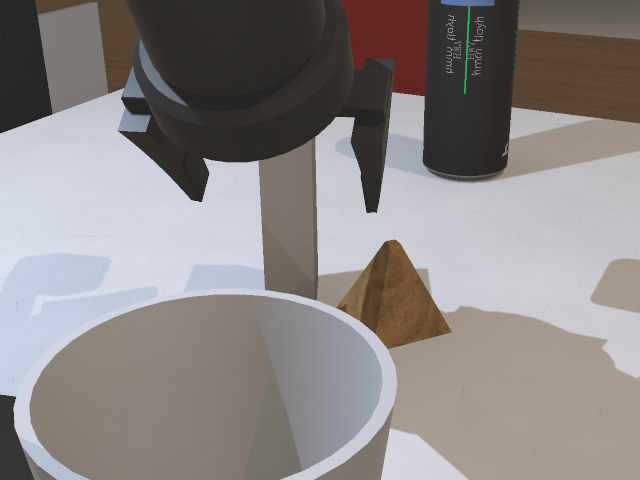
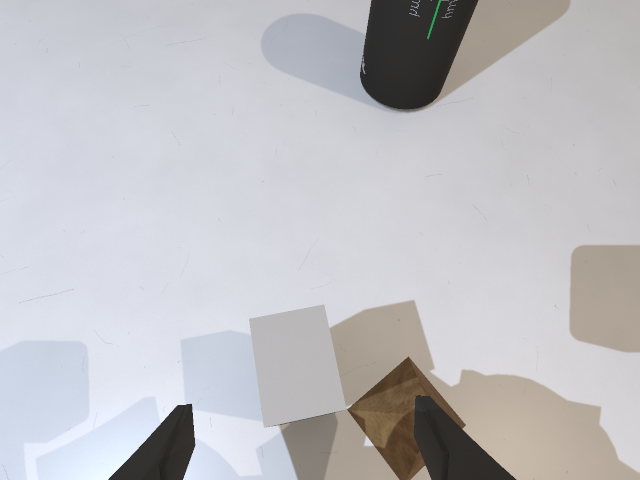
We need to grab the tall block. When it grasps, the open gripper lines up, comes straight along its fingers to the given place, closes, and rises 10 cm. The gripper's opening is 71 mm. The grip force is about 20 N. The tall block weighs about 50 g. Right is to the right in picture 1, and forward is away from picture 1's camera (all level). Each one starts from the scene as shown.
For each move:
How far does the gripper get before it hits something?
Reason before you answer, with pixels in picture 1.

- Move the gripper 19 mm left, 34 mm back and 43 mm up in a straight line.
Path of the gripper's tip: (285, 192) to (227, 118)
Height above the table: 58 mm to 101 mm
Nothing is in the way.
Answer: All the way

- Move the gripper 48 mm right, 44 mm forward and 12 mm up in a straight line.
Path of the gripper's tip: (285, 192) to (392, 131)
Height above the table: 58 mm to 70 mm
After 35 mm, a finger hits the tall block at (266, 155).
Answer: About 35 mm

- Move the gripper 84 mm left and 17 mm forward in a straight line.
Path of the gripper's tip: (285, 192) to (97, 181)
Height above the table: 58 mm to 58 mm
After 25 mm, a finger hits the tall block at (311, 171).
Answer: About 25 mm
